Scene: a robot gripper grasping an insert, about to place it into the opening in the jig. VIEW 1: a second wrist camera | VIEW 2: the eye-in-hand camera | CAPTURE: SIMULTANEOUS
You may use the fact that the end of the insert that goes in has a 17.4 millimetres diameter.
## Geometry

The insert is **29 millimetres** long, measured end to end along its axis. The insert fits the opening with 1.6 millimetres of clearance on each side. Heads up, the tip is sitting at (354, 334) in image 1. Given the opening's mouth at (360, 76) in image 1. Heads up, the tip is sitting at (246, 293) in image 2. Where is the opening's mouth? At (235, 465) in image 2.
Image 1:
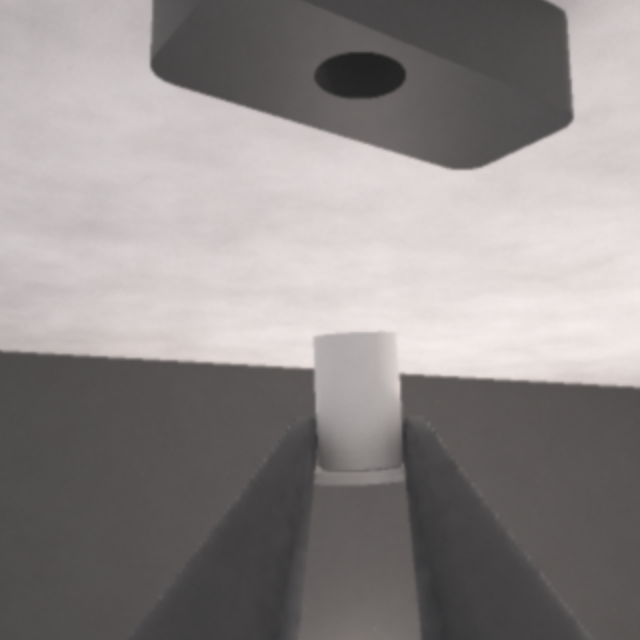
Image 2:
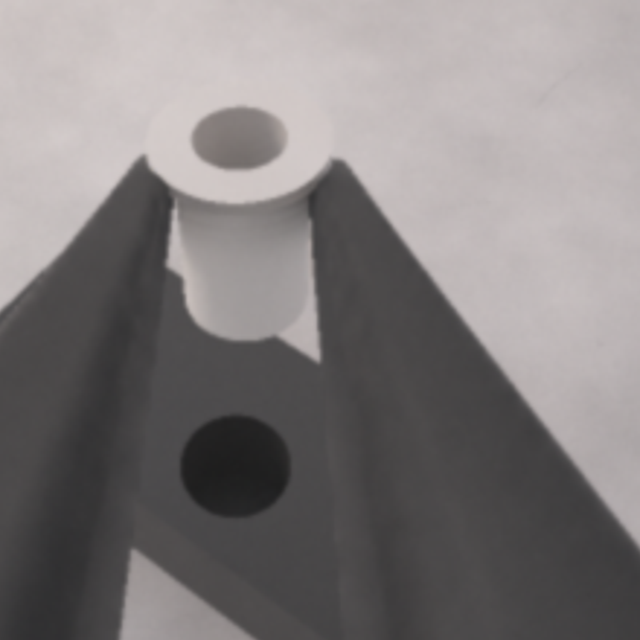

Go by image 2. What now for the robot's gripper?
Tilt the insert's tail end 2° to the right and 8° toward the viewer, pivoting on its tip. Move the insert 1.7 mm to the left and 1.2 mm away from the viewer. Then push it straight in.
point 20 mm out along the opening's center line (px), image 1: (361, 161)
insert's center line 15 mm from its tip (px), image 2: (243, 218)
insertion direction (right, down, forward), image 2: [-0.02, 0.62, 0.79]
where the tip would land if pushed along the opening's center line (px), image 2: (244, 471)
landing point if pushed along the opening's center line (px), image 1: (352, 74)
